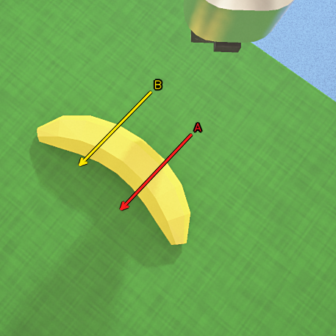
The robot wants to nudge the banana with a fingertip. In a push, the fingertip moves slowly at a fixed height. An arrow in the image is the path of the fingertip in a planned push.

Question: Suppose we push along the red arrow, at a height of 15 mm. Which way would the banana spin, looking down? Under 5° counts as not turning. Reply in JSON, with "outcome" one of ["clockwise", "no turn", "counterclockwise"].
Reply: {"outcome": "clockwise"}
